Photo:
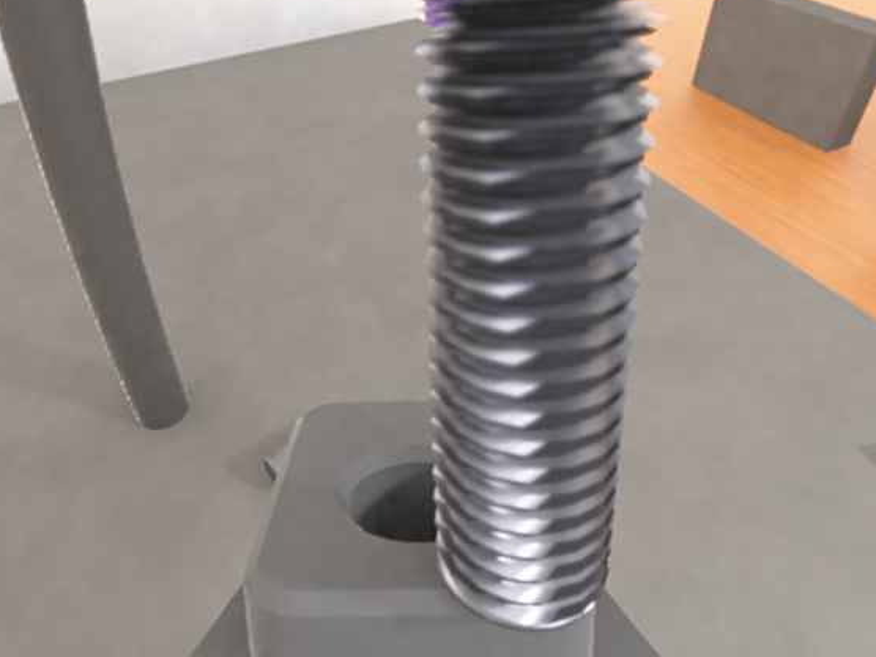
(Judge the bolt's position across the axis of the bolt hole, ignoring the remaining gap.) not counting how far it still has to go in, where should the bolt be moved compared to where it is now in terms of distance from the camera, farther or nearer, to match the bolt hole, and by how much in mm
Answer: farther, 17.9 mm
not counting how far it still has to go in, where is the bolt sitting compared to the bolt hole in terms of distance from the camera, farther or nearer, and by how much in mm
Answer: nearer, 17.9 mm
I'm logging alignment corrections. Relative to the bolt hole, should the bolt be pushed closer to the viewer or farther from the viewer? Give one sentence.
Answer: It should be pushed farther from the viewer.
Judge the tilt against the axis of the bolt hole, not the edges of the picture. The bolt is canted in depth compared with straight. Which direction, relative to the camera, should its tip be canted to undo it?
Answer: Toward the camera
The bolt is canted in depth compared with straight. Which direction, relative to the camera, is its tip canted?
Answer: Away from the camera
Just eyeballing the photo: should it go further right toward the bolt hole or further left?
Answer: It should go further left.
